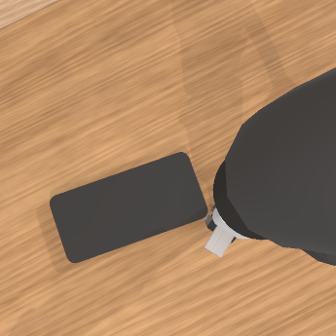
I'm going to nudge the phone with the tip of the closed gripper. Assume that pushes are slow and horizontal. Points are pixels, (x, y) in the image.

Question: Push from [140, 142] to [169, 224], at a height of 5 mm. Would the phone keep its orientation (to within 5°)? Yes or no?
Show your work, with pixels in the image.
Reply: In the image, it goes mostly down.
The center of mass is at [128, 207].
The push's line passes right of the center of mass.
Pushing down, right of the center of mass, turns it clockwise.
Answer: No
